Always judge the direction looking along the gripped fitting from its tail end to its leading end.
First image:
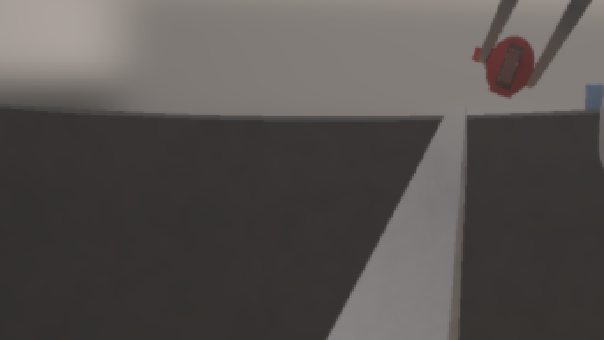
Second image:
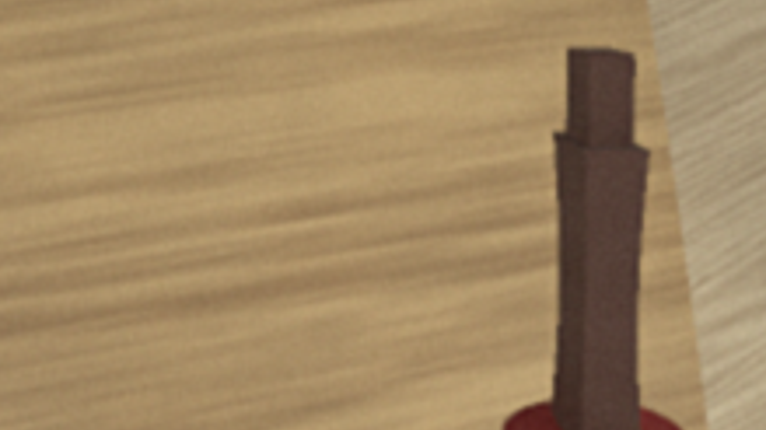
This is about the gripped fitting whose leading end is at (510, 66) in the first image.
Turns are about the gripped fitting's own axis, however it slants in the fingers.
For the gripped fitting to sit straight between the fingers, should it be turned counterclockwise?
Yes
